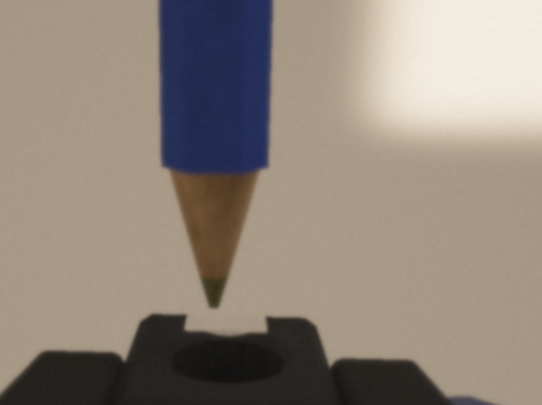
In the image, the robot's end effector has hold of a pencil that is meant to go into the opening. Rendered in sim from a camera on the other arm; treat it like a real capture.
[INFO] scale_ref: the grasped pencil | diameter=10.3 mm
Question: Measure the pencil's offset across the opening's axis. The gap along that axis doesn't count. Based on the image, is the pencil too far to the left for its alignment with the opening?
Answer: Yes
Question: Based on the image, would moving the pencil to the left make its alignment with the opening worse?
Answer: Yes
